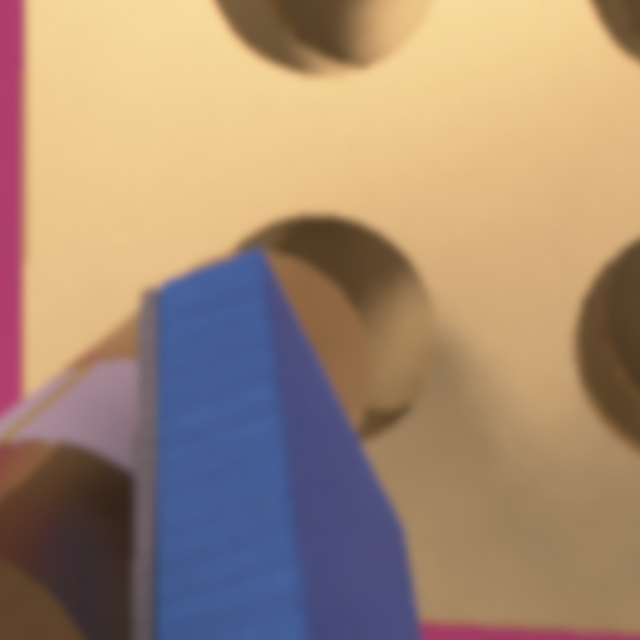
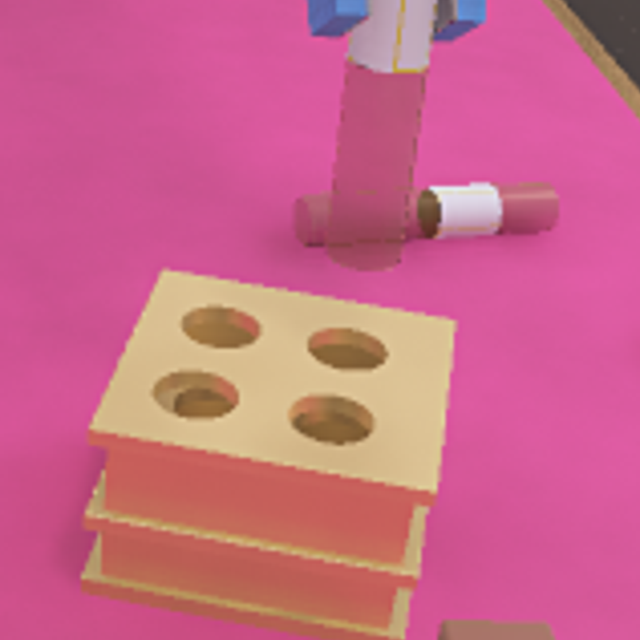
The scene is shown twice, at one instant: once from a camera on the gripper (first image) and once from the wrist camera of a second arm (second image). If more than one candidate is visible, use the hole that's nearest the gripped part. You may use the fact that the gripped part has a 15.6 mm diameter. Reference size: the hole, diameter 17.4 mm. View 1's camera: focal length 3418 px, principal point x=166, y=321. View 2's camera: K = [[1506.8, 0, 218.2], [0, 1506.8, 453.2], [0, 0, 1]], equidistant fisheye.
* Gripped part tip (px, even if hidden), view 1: x=256, y=365
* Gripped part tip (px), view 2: x=362, y=257

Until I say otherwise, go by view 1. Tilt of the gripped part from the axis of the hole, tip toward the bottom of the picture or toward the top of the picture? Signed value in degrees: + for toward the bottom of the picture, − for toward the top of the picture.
-4

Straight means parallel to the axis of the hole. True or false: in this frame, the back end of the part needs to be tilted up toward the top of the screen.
True
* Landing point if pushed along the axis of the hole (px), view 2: x=347, y=349
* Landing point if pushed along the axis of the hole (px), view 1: x=315, y=330
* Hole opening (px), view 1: x=317, y=333
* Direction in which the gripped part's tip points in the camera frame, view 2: [-0.08, 0.85, 0.52]

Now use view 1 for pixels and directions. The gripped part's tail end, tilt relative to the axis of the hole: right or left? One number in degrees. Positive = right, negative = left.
1
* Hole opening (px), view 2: x=347, y=349
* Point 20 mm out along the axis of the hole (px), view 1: x=264, y=364
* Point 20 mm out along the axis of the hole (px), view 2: x=360, y=266

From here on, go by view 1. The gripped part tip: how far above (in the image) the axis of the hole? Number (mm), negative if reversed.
0
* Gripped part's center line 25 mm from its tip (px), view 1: x=185, y=441
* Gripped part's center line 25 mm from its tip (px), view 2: x=377, y=141
